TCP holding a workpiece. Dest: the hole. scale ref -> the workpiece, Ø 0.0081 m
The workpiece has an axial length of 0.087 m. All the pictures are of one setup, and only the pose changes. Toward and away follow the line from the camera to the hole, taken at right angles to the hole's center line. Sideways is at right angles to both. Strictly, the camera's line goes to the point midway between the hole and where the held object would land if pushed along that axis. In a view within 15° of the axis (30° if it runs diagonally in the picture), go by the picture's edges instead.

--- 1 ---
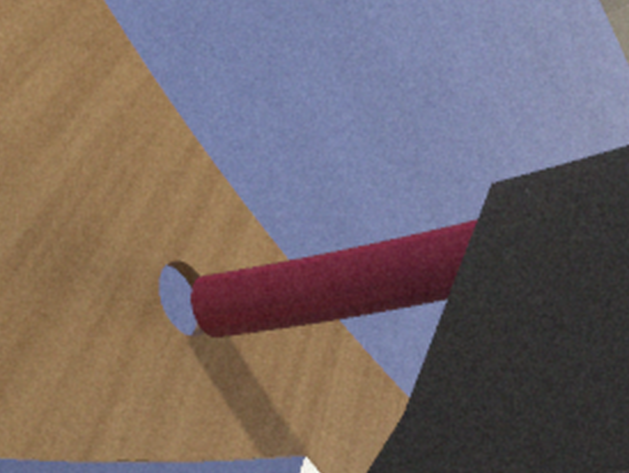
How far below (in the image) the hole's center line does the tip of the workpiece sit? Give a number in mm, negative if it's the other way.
1.8
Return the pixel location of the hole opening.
(186, 298)
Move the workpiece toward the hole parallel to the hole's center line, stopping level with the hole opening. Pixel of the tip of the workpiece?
(191, 311)

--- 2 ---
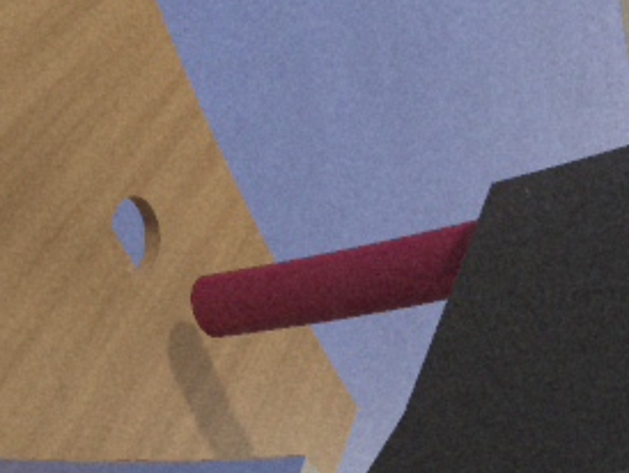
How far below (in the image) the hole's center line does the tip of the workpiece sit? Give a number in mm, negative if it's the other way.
8.4
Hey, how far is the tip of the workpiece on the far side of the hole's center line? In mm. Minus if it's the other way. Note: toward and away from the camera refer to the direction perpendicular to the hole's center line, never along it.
6.3
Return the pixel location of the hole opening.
(136, 235)
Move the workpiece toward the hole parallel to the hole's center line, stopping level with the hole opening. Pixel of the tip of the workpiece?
(167, 303)

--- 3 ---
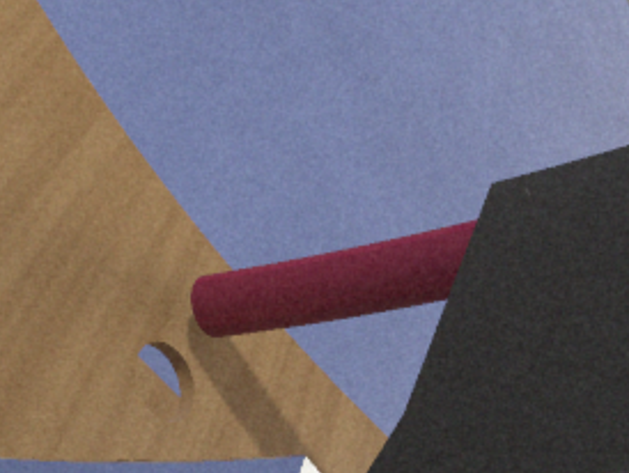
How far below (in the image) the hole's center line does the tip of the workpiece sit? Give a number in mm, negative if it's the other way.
-7.9
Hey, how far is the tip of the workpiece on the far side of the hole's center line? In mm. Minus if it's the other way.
8.3
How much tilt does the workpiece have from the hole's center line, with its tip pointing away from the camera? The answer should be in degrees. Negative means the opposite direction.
-3
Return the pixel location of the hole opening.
(165, 381)
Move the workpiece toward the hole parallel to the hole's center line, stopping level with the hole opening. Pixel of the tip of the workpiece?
(190, 311)

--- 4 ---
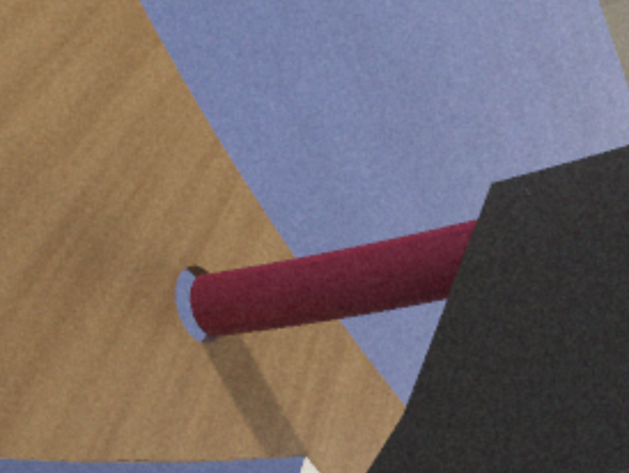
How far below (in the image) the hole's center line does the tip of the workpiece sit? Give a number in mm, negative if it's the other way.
0.3
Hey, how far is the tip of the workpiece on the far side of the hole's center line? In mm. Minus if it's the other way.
0.7
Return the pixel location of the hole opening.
(201, 304)
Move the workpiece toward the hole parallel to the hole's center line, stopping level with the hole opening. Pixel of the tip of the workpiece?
(204, 306)

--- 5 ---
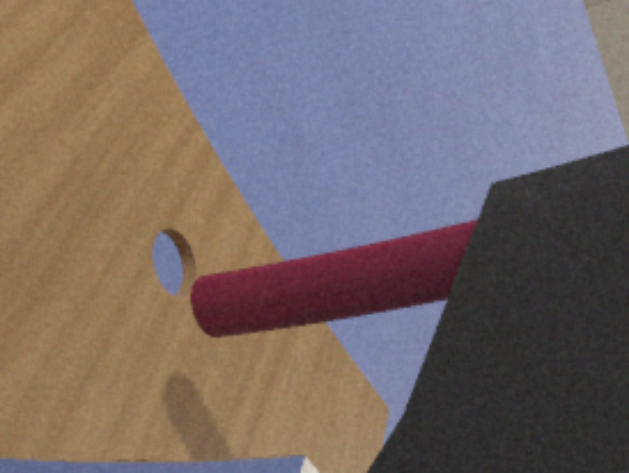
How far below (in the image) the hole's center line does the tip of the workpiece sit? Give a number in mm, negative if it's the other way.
6.5
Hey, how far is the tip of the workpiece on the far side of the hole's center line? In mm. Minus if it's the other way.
-10.8
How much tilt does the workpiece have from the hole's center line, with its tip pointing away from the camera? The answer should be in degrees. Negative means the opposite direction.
1
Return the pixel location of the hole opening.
(175, 262)
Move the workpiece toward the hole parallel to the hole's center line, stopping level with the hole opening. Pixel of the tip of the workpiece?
(136, 314)

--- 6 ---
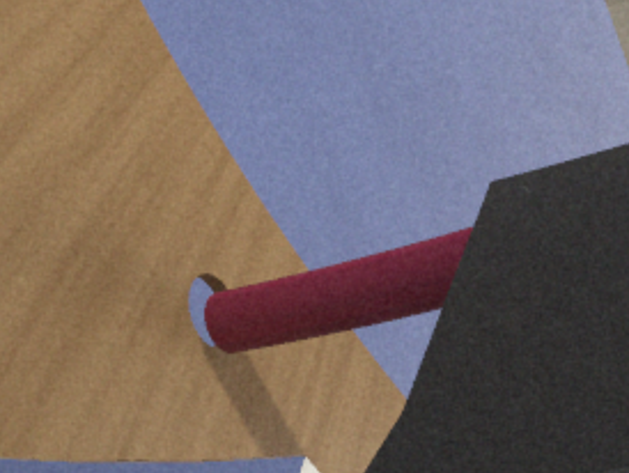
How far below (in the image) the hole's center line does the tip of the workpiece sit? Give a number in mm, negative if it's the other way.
1.8
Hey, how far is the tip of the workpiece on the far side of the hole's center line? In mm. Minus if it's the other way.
-1.2
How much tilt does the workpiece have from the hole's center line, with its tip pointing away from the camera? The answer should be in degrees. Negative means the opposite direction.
2
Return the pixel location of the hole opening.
(213, 310)
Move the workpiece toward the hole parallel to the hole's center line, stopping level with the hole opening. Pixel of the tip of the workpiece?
(210, 324)

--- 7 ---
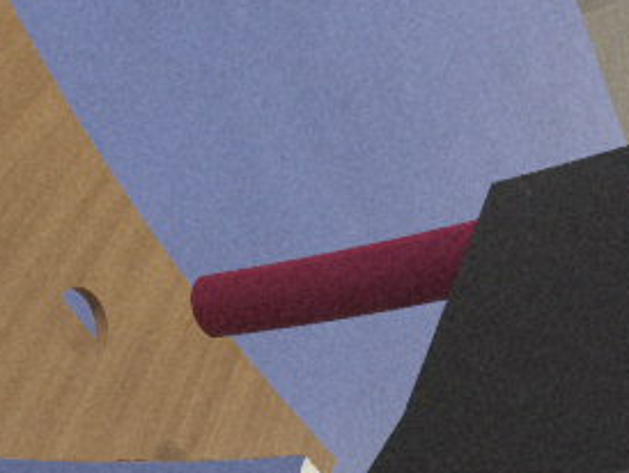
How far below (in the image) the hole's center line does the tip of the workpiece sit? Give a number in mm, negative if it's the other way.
0.0
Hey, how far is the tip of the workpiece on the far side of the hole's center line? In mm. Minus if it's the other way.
0.0
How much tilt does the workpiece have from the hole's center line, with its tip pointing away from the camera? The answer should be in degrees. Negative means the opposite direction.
0
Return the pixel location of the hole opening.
(83, 322)
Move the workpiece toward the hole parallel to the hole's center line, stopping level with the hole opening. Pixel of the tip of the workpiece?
(83, 322)

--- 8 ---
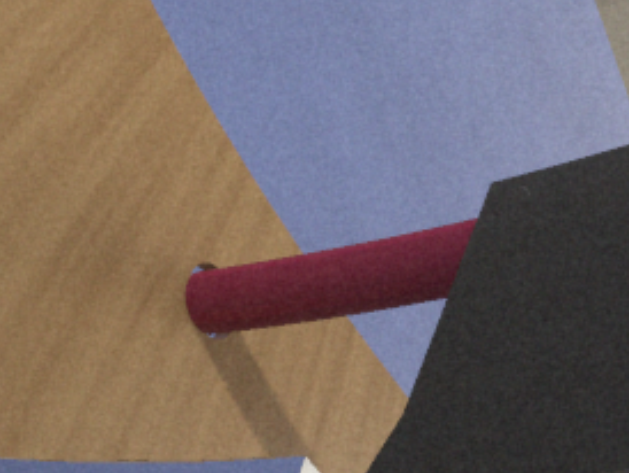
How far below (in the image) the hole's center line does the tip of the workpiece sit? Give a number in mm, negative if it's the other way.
0.1
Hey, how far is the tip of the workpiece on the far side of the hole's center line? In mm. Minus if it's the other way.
-2.1
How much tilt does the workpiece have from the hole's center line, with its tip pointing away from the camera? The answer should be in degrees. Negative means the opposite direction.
-1
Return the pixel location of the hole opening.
(213, 300)
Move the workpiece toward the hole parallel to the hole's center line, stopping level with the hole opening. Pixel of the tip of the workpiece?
(203, 303)
